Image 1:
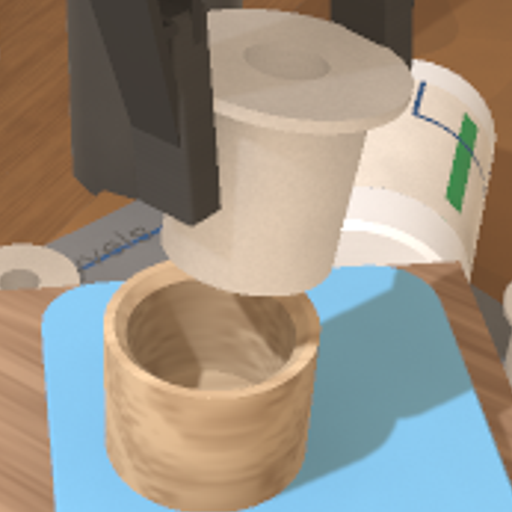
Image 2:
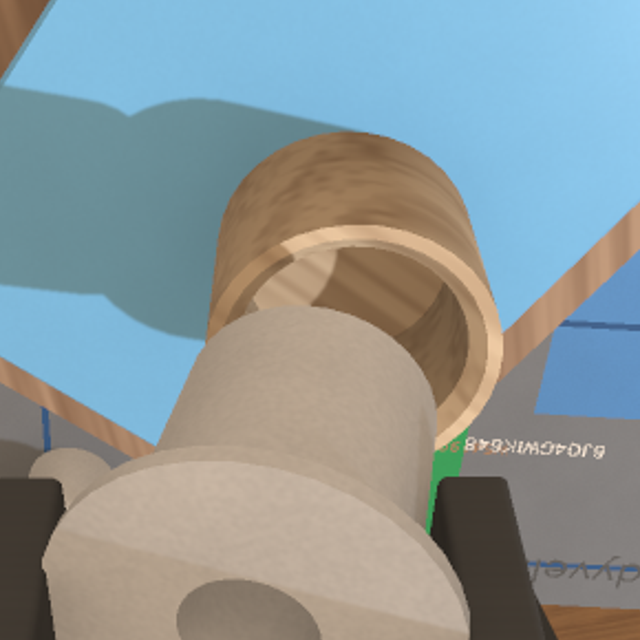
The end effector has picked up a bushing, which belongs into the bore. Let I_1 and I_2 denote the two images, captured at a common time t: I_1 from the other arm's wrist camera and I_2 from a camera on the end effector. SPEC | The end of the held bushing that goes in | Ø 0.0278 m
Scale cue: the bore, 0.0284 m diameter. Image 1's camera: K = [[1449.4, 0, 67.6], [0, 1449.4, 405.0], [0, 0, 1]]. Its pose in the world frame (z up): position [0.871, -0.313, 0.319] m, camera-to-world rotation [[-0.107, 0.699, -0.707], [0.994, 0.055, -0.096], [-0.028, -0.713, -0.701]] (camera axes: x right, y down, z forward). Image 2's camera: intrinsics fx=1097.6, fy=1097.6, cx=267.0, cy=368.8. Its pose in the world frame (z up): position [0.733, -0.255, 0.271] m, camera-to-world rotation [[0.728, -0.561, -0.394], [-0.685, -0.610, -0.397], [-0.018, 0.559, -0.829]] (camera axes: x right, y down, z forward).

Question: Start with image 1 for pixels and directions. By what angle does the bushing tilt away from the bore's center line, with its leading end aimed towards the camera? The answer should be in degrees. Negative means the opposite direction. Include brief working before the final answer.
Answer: If it were straight, the bushing would be seen about 52° from end-on
It's seen about 60° from end-on
Its tail end leans 60 - 52 = 8° farther from the camera, so its leading end points closer to the camera
So: 8
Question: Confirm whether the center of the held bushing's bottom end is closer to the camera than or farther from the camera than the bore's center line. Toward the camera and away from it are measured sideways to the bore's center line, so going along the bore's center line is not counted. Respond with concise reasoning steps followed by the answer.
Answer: Image 1: leading end at (246, 248), bore at (211, 323)
Image 2: leading end at (309, 415), bore at (353, 358)
Let g be the gap along the axis, d the offset away from image 1's camera, and s the offset to the right in image 1
s ≈ 4.9 mm
In image 1 it looks 12.3 mm out along the axis: 0.75 g + 0.66 d - 0.01 s = 12.3
In image 2 it looks -5.3 mm across the axis (right is positive): -0.81 d - 0.59 s = -5.3
Solving: g = 13.8 mm, d = 3.0 mm
So: farther
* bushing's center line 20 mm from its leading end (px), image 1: (270, 135)
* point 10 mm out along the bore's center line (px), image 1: (213, 276)
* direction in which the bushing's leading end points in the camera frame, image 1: [-0.11, 0.78, 0.61]
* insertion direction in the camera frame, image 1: [0.03, 0.71, 0.70]
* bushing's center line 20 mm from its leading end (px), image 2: (275, 537)
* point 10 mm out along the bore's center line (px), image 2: (357, 407)
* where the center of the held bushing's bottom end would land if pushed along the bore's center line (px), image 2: (307, 346)
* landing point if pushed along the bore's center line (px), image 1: (241, 313)
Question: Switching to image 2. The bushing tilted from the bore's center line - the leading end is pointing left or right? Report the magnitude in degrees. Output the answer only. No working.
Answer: 10 degrees right
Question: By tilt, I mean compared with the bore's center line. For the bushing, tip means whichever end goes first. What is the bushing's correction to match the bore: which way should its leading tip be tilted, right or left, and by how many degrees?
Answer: Left, 10 degrees
